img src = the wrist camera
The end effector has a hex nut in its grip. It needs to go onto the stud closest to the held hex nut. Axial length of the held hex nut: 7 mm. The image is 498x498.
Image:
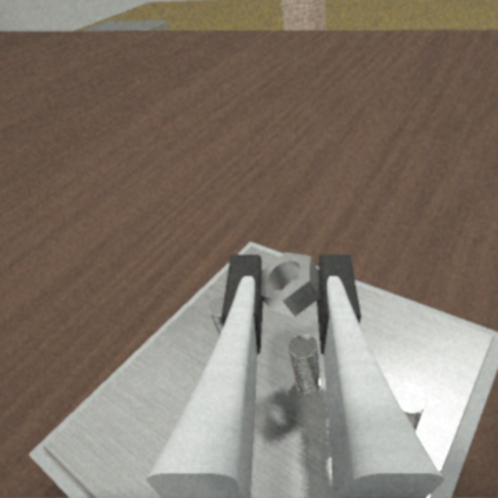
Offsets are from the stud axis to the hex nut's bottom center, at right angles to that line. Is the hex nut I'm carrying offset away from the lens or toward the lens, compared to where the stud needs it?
It's offset away from the lens.

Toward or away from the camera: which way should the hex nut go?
Toward the camera

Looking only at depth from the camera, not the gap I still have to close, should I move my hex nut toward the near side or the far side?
Toward the near side.

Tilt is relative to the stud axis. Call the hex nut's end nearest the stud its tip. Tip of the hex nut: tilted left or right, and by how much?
Right by 20°

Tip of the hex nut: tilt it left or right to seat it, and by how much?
Left by 20°
